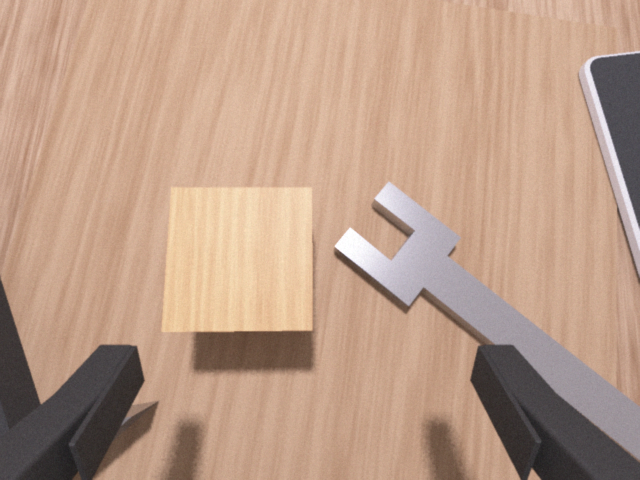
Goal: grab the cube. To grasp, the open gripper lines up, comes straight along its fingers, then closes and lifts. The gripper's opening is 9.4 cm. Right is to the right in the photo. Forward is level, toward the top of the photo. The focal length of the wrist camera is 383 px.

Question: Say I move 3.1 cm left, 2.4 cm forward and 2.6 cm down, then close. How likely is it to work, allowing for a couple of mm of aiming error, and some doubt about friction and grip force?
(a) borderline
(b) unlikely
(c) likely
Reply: b
